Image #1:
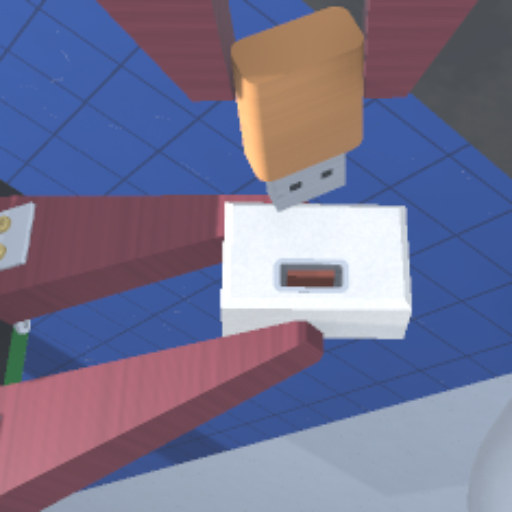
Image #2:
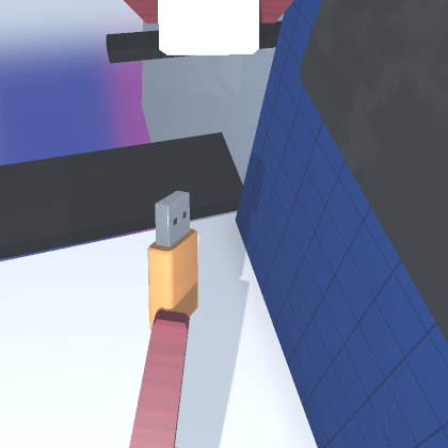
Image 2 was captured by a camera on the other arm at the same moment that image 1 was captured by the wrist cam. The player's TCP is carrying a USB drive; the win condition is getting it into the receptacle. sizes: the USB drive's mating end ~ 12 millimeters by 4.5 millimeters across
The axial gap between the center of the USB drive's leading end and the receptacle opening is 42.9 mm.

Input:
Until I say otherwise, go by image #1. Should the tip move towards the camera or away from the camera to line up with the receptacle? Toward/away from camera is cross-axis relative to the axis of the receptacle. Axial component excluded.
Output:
Away
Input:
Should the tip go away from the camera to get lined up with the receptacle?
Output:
Yes
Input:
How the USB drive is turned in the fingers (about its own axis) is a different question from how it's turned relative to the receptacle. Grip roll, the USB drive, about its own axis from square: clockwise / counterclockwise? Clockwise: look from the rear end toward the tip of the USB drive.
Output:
Counterclockwise
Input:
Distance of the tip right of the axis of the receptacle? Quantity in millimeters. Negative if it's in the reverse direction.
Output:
-2.3
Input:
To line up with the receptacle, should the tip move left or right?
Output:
Right
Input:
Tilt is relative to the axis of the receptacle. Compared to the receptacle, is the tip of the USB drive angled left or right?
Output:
Right.
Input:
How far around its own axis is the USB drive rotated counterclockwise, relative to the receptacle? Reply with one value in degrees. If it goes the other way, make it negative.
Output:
+25
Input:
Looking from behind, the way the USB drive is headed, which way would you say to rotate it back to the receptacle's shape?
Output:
Clockwise.
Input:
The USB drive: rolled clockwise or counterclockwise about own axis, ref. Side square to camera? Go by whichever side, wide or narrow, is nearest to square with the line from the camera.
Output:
Counterclockwise
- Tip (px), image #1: (306, 188)
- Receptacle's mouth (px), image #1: (311, 275)
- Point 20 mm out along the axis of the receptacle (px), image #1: (316, 226)
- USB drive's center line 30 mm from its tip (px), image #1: (299, 71)
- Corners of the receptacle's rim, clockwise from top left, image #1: (279, 263), (342, 264), (343, 287), (279, 287)
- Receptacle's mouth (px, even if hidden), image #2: (191, 47)
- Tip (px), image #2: (172, 197)
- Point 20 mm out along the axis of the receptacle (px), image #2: (193, 117)
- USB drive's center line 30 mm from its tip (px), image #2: (174, 298)
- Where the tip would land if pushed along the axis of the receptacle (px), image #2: (168, 48)
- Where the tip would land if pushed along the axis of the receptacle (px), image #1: (297, 303)
